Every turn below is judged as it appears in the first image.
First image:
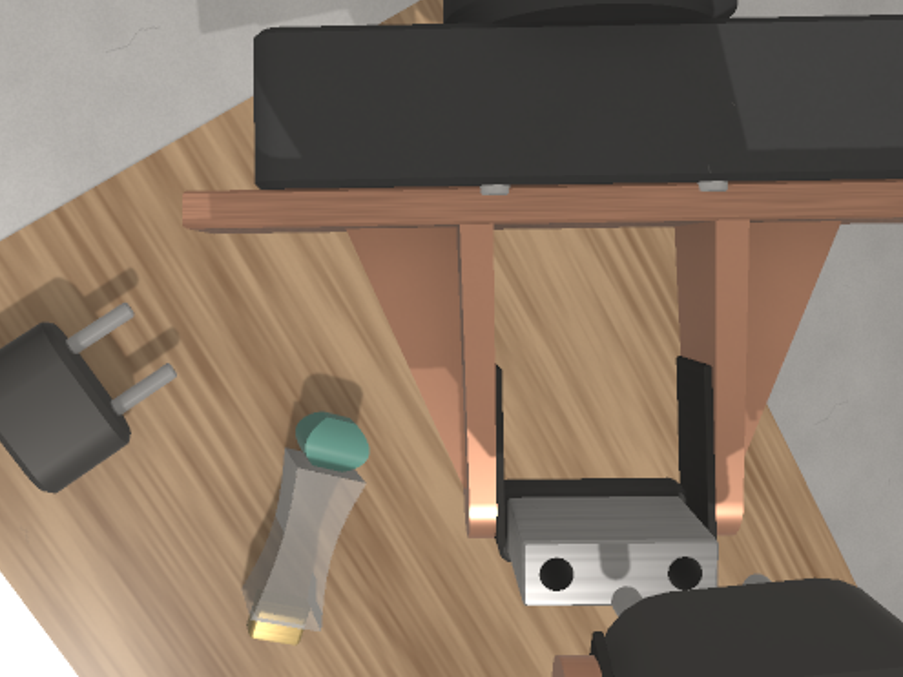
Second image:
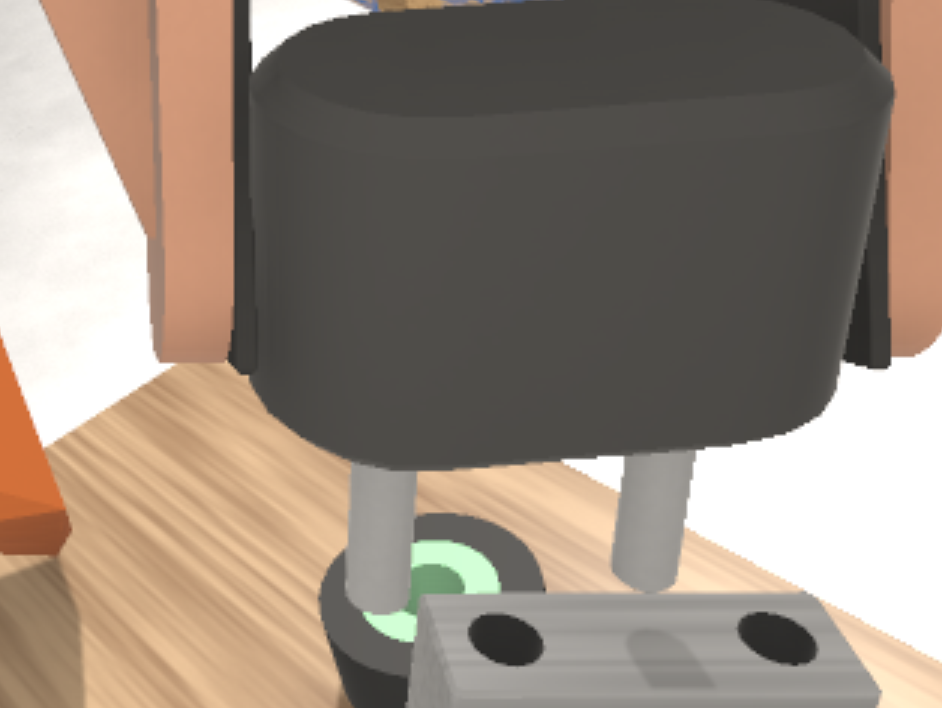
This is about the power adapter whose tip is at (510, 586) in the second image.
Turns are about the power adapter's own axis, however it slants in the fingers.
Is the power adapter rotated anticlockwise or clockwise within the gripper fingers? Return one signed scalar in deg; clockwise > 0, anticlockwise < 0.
-4.0
